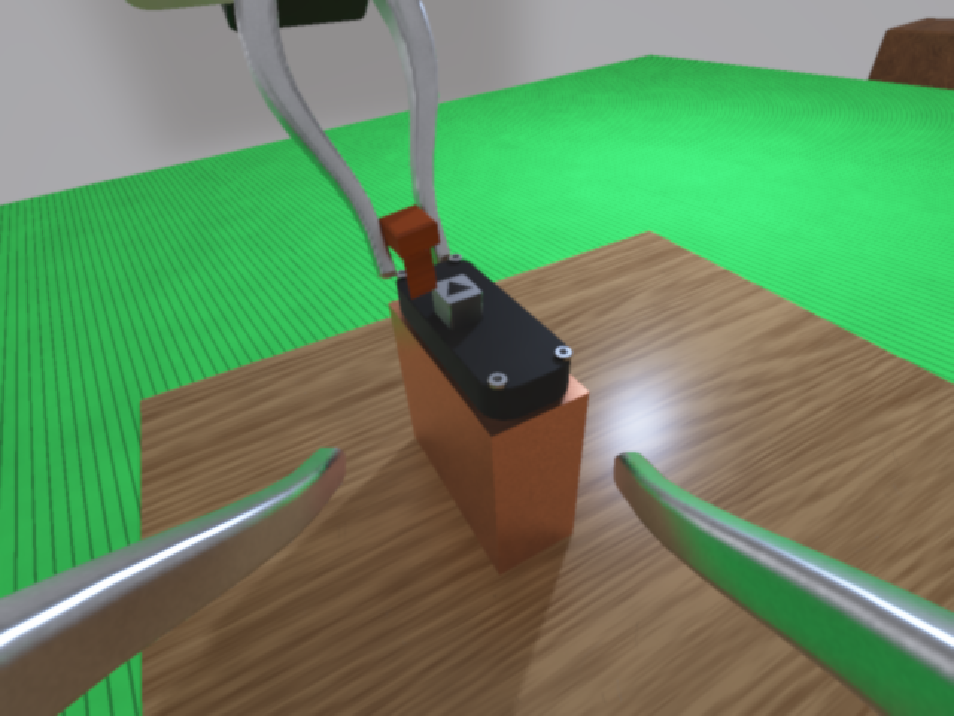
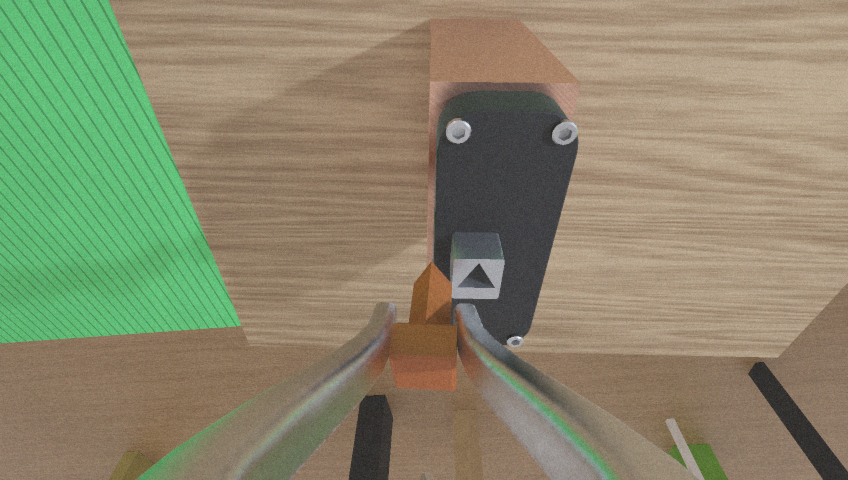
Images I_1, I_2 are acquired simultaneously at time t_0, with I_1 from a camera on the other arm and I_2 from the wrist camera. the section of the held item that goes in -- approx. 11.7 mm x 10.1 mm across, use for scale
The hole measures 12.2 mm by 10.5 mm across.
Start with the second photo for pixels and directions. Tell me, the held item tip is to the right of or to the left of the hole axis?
left
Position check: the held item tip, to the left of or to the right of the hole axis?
left
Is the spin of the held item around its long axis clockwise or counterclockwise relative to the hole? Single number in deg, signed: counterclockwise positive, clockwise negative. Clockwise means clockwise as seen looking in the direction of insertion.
+3
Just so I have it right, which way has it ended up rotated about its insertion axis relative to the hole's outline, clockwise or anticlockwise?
Anticlockwise
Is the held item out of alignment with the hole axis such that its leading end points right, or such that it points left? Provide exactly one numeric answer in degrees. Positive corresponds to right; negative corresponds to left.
+5
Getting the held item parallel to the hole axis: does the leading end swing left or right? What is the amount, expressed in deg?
5 degrees left
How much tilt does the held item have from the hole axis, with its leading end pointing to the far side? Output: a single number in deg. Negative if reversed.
-5
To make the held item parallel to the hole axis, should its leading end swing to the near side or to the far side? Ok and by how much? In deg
5 degrees to the far side
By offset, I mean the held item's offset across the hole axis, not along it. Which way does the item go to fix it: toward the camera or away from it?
Away from the camera, 5.0 mm.
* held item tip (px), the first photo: (420, 290)
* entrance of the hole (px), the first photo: (456, 288)
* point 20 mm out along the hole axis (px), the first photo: (451, 243)
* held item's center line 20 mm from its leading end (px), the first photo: (412, 247)
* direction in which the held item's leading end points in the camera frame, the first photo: [0.07, 0.69, 0.72]
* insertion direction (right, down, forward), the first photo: [0.06, 0.77, 0.63]
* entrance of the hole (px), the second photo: (476, 279)
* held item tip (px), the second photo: (432, 275)
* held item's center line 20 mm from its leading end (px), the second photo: (427, 333)
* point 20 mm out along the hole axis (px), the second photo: (483, 332)
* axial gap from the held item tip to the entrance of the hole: 2.3 mm
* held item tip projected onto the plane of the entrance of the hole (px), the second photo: (432, 270)
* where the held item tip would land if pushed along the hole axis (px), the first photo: (421, 294)
